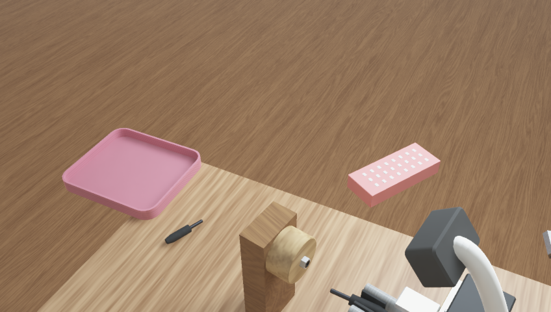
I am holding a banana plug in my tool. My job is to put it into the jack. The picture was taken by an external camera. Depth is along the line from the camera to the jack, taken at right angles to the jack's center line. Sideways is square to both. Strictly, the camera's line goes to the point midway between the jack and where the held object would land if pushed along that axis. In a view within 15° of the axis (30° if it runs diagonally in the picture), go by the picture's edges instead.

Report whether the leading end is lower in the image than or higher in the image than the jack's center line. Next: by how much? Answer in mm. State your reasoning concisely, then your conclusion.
Leading end at (330, 290), jack at (307, 264)
Gap along the axis ≈ 27.0 mm
Pushed straight in, it lands at (303, 274)
Its miss has a component of 11.2 px down in the image
Scale that way ≈ 1.19 px/mm
Offset = 11.2 / 1.19 = 9.4 mm
Answer: lower, 9.4 mm
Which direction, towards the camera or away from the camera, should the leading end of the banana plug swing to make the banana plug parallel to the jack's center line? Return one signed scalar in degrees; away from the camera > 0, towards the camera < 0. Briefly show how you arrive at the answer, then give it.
If it were straight, the banana plug would be seen about 75° from end-on
It's seen about 79° from end-on
Its tail end leans 79 - 75 = 4° away from the camera, so its leading end points towards the camera
Answer: 4
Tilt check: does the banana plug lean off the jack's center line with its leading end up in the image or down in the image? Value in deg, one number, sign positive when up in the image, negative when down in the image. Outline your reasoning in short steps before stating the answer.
Leading end at (330, 290)
30 mm back along its center line: (364, 305)
If it were straight, that would be at (362, 308)
The difference has a component of 3.6 px up in the image
At about 1.25 px/mm, that's 3.6 / 1.25 = 2.9 mm
Its tail end leans asin(2.9 / 30) = 6° that way, so its leading end points down in the image
Answer: -6
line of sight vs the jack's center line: 71°
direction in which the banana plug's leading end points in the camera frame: [-0.87, -0.32, 0.37]
